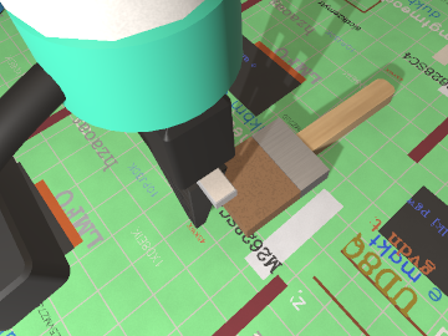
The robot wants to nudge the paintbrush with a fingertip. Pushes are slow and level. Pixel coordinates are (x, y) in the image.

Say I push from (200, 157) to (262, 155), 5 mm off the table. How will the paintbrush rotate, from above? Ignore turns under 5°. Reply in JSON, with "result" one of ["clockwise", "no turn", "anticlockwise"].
{"result": "anticlockwise"}
